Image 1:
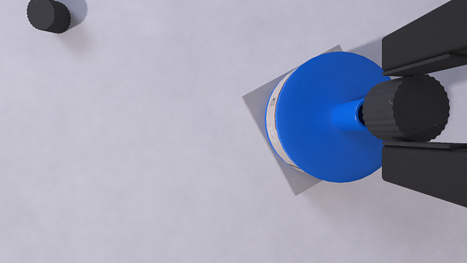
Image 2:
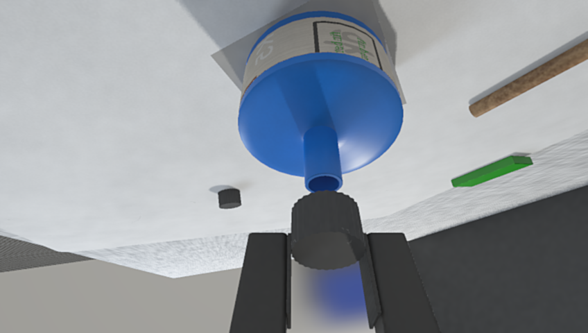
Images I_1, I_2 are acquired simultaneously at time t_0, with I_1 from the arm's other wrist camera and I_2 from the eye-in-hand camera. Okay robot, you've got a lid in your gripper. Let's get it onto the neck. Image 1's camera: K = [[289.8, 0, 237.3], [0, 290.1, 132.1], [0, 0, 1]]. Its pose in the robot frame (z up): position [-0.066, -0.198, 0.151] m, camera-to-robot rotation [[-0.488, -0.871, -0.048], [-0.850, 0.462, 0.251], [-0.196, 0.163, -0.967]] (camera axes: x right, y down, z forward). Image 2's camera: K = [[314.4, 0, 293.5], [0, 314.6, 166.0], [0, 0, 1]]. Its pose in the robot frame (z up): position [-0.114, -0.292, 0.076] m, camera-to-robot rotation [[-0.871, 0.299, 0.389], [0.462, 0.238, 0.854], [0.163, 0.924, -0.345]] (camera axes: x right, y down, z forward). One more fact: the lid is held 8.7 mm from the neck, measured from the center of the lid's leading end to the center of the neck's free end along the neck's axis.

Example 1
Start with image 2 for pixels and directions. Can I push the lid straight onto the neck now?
Not yet. Swing the lid's rear end 7° away from the viewer, pivoting on its leading end. Then push it straight on.
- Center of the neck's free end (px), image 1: (370, 114)
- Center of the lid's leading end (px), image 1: (388, 111)
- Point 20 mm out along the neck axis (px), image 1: (415, 109)
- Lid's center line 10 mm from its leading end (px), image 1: (416, 108)
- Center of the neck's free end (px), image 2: (323, 184)
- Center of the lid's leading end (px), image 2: (324, 212)
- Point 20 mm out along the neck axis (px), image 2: (329, 254)
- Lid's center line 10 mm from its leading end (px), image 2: (327, 246)
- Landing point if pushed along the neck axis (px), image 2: (322, 184)
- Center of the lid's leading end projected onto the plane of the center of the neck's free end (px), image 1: (371, 113)

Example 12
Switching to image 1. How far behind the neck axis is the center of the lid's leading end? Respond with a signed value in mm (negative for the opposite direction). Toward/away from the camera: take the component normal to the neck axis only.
0.3

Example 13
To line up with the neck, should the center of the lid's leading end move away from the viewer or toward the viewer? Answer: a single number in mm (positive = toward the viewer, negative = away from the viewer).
0.3

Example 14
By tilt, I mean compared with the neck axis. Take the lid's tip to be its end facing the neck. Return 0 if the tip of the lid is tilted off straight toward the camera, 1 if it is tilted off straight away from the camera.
0

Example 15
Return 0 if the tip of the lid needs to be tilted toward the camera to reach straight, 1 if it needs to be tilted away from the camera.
1
